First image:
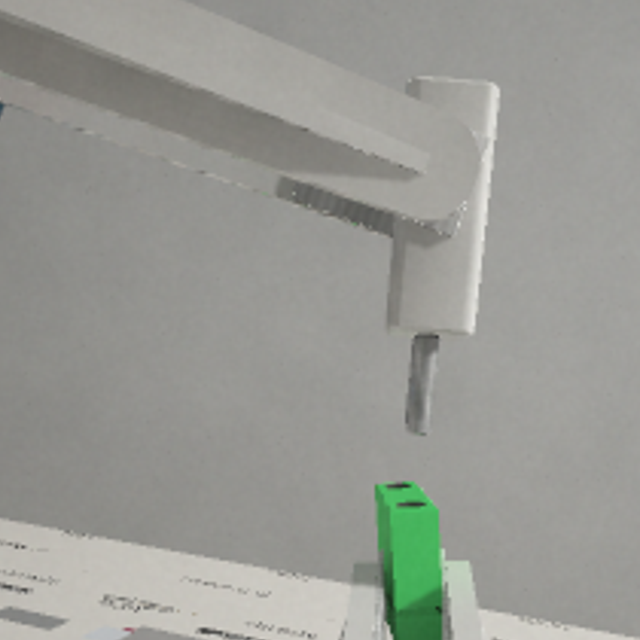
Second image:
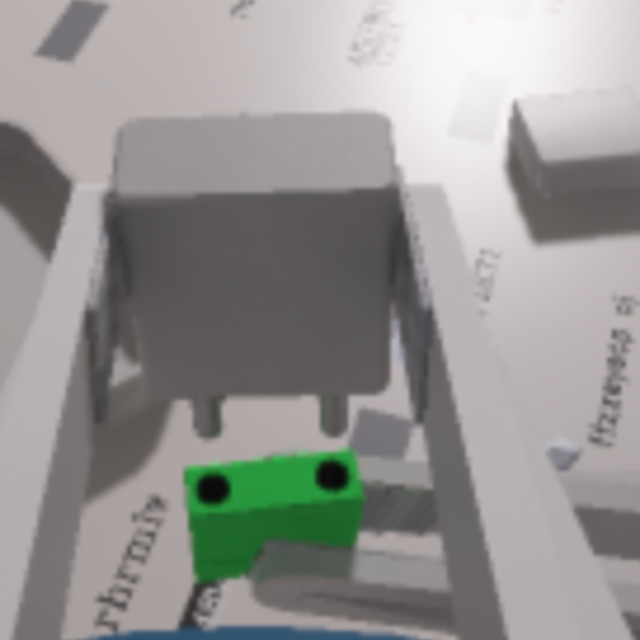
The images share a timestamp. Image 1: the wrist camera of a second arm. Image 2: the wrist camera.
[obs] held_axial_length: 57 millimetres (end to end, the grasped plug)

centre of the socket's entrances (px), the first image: x=403, y=494
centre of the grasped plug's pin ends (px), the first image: x=416, y=429
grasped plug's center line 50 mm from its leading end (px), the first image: x=443, y=153
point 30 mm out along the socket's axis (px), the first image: x=395, y=337
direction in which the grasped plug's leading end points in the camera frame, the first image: [-0.08, 0.98, 0.18]
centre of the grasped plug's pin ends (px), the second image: x=271, y=428
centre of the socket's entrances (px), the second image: x=272, y=482
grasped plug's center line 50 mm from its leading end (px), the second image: x=255, y=195
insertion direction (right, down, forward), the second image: [0.02, 0.61, 0.79]
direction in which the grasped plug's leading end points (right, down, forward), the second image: [0.06, 0.72, 0.69]
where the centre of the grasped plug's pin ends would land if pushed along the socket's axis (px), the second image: x=270, y=464
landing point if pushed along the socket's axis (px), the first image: x=419, y=493
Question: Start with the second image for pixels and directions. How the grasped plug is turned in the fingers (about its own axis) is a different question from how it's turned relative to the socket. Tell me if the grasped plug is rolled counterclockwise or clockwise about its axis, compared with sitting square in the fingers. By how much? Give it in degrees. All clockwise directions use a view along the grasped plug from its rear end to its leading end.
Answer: 0°
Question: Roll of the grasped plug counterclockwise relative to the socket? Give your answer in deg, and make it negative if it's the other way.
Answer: -7
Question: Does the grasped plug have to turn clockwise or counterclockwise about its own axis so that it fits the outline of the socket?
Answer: counterclockwise
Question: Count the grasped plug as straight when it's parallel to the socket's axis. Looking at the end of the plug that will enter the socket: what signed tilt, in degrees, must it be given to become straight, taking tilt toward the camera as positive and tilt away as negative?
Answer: -8°
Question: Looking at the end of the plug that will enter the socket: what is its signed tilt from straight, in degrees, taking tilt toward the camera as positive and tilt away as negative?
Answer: 8°
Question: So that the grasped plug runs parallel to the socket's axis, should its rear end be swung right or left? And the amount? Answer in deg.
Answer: right, 3°
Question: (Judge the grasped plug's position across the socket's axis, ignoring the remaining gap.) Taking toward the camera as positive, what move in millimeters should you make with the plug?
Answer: 3.1 mm
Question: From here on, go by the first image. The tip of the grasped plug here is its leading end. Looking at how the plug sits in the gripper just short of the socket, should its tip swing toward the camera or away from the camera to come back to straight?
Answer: Its tip should swing 3° away from the camera.
